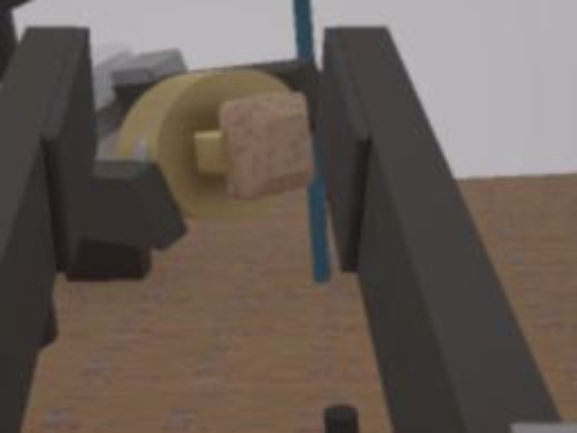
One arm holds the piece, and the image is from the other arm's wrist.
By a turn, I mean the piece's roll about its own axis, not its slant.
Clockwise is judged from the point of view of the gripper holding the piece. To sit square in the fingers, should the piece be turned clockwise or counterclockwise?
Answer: clockwise
